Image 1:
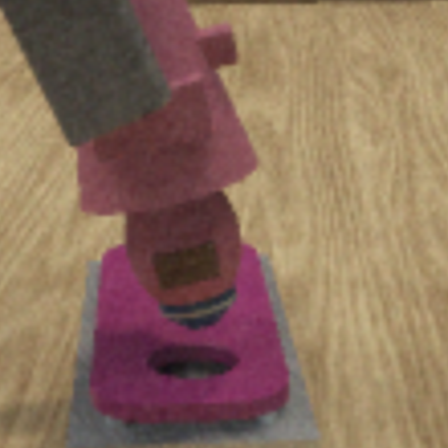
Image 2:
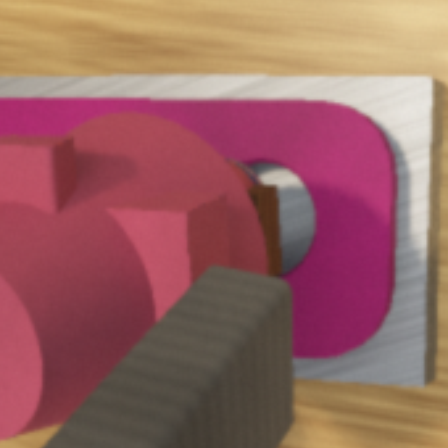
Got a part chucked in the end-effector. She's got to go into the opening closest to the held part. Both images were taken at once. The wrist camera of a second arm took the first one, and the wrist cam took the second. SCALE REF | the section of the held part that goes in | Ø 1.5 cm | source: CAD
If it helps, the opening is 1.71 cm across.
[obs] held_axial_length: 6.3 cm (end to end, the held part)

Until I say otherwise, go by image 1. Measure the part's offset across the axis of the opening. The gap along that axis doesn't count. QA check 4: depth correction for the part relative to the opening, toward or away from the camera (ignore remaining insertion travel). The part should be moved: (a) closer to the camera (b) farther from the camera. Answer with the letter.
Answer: a
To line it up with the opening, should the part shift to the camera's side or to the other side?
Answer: the camera's side
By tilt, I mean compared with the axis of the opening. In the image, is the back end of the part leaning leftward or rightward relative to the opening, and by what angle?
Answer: Leftward, 12°
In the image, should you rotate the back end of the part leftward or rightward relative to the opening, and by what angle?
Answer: Rightward, 12°
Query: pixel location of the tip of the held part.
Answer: (203, 322)
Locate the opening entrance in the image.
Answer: (193, 359)
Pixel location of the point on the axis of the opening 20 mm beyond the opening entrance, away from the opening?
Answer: (191, 261)
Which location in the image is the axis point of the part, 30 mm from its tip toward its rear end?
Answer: (165, 170)
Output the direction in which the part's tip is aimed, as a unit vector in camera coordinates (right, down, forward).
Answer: [0.24, 0.89, 0.39]
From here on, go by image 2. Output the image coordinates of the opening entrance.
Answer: (259, 220)
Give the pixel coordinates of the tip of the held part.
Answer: (235, 205)
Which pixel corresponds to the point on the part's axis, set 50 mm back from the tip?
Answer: (34, 309)
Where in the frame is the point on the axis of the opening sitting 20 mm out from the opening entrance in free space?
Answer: (203, 222)
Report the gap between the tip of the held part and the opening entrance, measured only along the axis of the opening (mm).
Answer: 7 mm
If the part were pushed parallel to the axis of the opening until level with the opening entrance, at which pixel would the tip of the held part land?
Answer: (254, 205)
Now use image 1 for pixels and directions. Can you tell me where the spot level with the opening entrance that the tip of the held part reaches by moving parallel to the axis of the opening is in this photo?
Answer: (204, 357)
